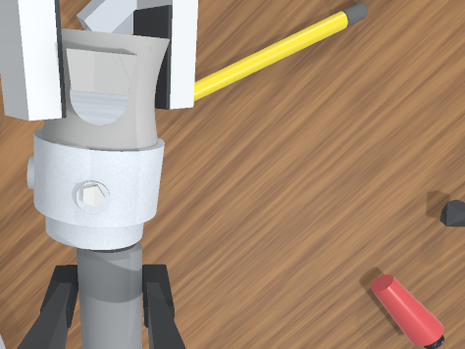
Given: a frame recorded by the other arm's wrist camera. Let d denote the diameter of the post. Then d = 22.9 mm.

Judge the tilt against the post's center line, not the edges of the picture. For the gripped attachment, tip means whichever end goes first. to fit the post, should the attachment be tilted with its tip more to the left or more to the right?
right
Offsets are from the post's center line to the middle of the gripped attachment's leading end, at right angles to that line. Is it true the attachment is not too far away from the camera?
No
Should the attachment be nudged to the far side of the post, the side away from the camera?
No
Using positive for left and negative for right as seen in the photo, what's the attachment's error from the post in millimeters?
+5.0 mm
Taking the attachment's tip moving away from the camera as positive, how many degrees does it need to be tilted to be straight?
-2°
